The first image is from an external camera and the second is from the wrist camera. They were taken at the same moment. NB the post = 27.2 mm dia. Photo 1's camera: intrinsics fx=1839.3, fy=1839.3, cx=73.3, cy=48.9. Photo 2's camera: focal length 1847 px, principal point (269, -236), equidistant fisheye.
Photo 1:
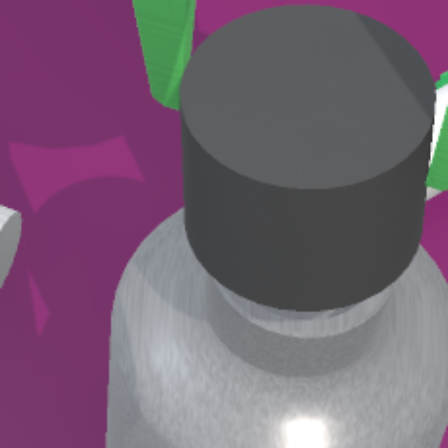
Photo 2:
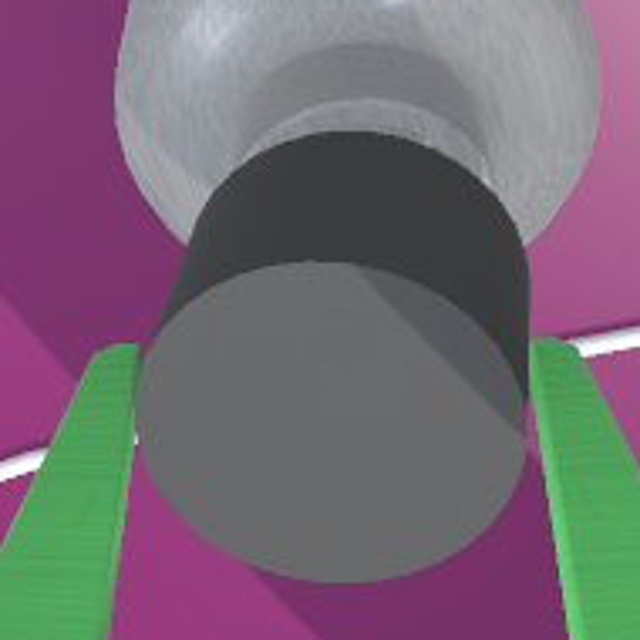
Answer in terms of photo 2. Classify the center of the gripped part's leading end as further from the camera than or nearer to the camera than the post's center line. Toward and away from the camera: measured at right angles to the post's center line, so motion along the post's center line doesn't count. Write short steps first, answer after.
Photo 2: leading end at (356, 284), post at (363, 219)
Photo 1: leading end at (302, 217), post at (302, 251)
Let g be the gap along the axis, d the offset away from photo 2's camera, and s the offset to the right in photo 2
s ≈ -0.8 mm
In photo 2 it looks 6.2 mm out along the axis: 0.55 g + 0.84 d = 6.2
In photo 1 it looks 4.6 mm out along the axis: 0.53 g - 0.84 d - 0.08 s = 4.6
Solving: g = 9.9 mm, d = 0.9 mm
So: Further
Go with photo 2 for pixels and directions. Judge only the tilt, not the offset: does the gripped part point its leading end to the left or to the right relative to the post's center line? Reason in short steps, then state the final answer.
Leading end at (356, 284)
20 mm back along its center line: (334, 399)
If it were straight, that would be at (360, 416)
The difference has a component of 25.3 px to the left
At about 11.78 px/mm, that's 25.3 / 11.78 = 2.1 mm
Its tail end leans asin(2.1 / 20) = 6° that way, so its leading end points to the right
So: Right
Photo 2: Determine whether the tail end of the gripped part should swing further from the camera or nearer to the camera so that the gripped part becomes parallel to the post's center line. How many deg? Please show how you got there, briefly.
Leading end at (356, 284)
20 mm back along its center line: (334, 399)
If it were straight, that would be at (360, 416)
The difference has a component of 17.0 px nearer to the camera
At about 8.98 px/mm, that's 17.0 / 8.98 = 1.9 mm
Its tail end leans asin(1.9 / 20) = 5° that way, so its leading end points further from the camera
So: 5° further
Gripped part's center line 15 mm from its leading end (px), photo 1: (305, 144)
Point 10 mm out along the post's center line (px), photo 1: (309, 213)
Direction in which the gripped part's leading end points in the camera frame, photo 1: [0.07, 0.71, 0.71]
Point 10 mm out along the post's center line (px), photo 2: (365, 276)
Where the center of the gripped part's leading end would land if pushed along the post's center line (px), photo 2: (355, 227)
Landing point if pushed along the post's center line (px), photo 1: (295, 255)
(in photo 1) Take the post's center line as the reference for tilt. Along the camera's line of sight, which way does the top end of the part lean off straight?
Away from the camera
